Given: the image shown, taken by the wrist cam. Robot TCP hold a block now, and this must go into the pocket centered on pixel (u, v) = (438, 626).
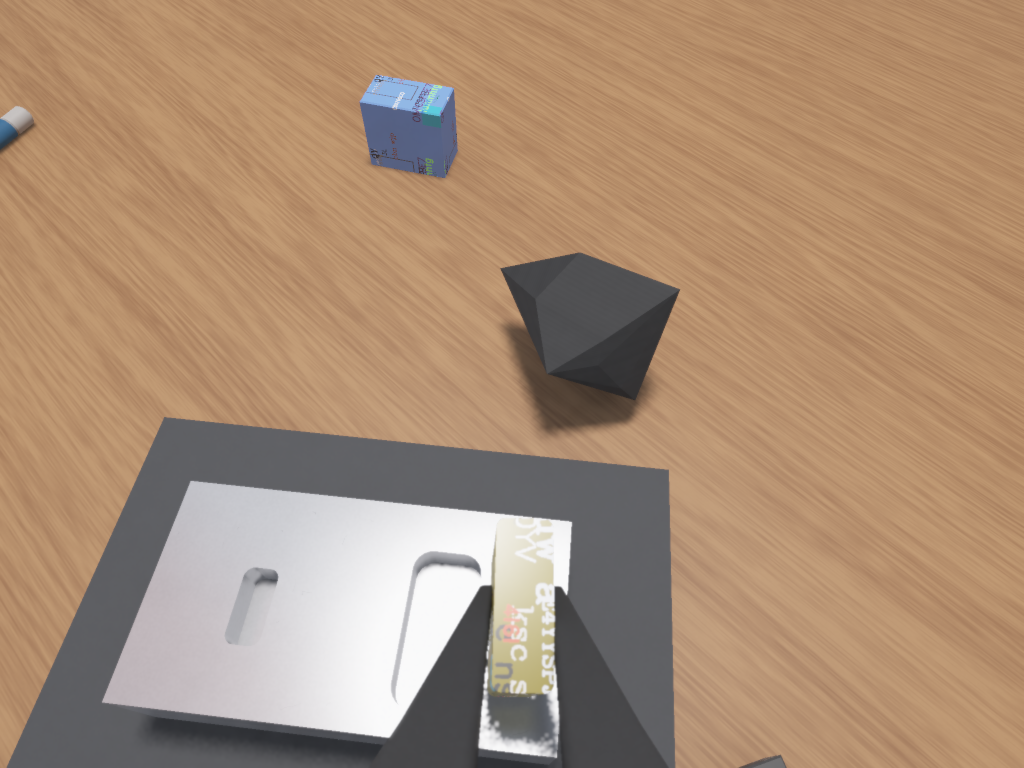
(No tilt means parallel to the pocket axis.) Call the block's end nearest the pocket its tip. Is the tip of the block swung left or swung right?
It's swung left.
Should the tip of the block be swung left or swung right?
It should be swung right.
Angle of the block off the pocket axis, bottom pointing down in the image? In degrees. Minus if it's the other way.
-7
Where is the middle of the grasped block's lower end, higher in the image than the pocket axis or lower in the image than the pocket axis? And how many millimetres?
1.7 mm lower
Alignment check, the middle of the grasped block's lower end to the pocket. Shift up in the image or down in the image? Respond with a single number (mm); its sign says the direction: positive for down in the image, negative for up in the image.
-1.7
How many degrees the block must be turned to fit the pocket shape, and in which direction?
5° clockwise
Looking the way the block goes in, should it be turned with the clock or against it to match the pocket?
With it
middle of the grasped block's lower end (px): (513, 623)
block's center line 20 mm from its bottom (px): (518, 612)
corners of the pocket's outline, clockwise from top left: (416, 548), (484, 556), (462, 715), (386, 706)
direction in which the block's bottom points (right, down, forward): [-0.06, 0.44, 0.90]
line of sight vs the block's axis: 7 deg
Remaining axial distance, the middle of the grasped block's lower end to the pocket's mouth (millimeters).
Hard to tell from nearly end-on: about 0 to 18 mm. A side view would settle it.
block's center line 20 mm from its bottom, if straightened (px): (514, 601)
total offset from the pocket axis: 19.6 mm
